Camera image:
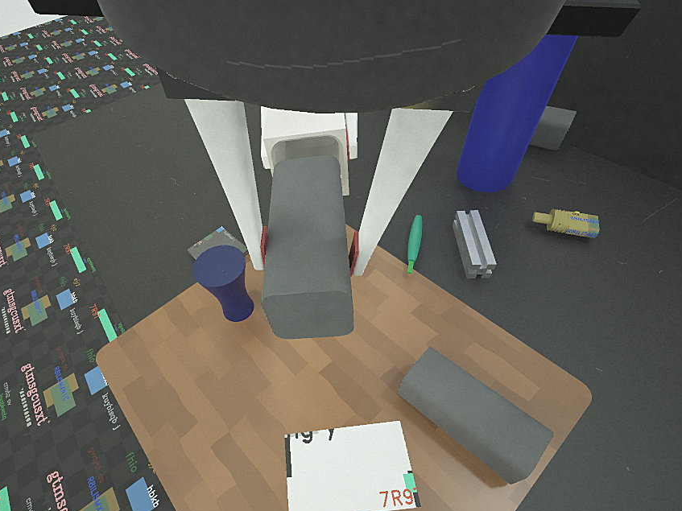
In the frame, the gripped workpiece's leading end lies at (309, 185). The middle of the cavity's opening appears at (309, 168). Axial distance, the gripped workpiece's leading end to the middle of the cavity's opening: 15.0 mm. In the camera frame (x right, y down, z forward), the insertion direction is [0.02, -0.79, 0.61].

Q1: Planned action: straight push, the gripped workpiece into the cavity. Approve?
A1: Yes. It's lined up and straight, so slide it straight in.

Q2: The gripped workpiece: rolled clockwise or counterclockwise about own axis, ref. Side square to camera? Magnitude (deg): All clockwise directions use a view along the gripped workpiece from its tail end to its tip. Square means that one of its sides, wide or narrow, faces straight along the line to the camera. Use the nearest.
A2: 7° counterclockwise

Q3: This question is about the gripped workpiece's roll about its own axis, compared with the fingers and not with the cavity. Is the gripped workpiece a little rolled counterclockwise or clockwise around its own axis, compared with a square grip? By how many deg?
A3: 9° counterclockwise

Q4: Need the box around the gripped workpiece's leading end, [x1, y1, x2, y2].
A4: [271, 153, 342, 212]

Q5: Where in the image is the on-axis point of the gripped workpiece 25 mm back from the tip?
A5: (309, 215)

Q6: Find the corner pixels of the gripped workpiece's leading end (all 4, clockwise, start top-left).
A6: (271, 161), (339, 153), (342, 206), (283, 212)

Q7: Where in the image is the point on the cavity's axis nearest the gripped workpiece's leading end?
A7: (309, 185)

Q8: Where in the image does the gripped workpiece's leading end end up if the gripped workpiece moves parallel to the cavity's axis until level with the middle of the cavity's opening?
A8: (309, 168)
